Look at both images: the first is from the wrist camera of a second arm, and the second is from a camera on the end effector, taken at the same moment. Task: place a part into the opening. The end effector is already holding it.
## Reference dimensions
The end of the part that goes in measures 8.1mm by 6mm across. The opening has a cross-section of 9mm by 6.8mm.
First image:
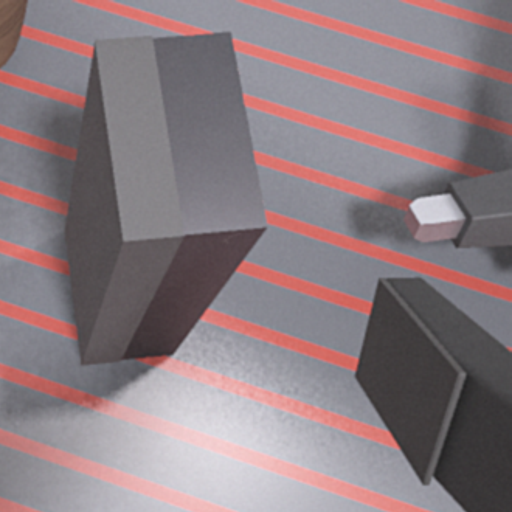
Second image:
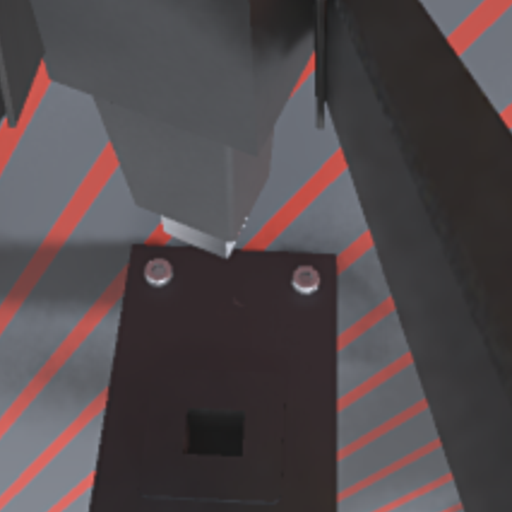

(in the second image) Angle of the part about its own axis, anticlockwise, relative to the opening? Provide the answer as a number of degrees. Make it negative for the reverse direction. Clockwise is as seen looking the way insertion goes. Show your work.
Across its tip, its midline runs from (185, 222) to (231, 241)
Matched to the opening, that would run from (182, 230) to (234, 232)
So it's rolled about 22° clockwise
Answer: -22

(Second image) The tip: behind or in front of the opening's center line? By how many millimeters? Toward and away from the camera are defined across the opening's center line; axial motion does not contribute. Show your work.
The second image: tip at (208, 231), opening at (214, 431)
The first image: tip at (411, 221), opening at (192, 235)
Let g be the gap along the axis, d the offset away from the second image's camera, and s the offset to the right in the second image
s ≈ 0.4 mm
In the second image it looks 21.4 mm out along the axis: 0.34 g + 0.94 d = 21.4
In the first image it looks 49.0 mm out along the axis: 0.97 g - 0.24 d + 0.06 s = 49.0
Solving: g = 51.5 mm, d = 4.1 mm
Answer: 4.1 mm behind

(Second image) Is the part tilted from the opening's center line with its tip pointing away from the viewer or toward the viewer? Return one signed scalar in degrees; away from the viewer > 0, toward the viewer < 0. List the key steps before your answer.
If it were straight, the part would be seen about 30° from end-on
It's seen about 29° from end-on
Its back end leans 30 - 29 = 1° toward the viewer, so its tip points away from the viewer
Answer: +1

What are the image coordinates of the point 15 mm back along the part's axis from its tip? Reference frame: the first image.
(476, 212)

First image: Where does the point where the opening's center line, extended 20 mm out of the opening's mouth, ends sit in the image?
(281, 227)

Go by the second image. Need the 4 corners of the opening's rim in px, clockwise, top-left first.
(187, 407), (245, 410), (242, 456), (182, 453)

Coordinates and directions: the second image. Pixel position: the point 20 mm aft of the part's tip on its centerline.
(195, 133)

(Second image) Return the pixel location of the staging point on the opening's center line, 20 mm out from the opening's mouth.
(212, 377)

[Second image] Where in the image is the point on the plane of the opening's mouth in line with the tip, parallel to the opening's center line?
(215, 404)

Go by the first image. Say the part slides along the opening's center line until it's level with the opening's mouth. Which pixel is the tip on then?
(188, 242)

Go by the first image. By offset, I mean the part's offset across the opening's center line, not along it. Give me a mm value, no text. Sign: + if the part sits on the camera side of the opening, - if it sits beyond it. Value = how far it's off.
-3.9

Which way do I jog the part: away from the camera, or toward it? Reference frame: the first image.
toward
